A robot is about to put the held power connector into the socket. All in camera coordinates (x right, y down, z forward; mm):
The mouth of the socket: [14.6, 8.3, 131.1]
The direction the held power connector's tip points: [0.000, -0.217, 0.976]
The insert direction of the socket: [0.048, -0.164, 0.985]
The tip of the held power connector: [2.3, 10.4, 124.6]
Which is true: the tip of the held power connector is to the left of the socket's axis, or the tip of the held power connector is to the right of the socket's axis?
Left

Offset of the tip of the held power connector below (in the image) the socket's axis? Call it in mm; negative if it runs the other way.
1.0

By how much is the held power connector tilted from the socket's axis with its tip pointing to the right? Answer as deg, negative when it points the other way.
-2.8

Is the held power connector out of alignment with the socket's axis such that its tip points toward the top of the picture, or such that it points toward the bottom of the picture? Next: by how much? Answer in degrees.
3.1° up
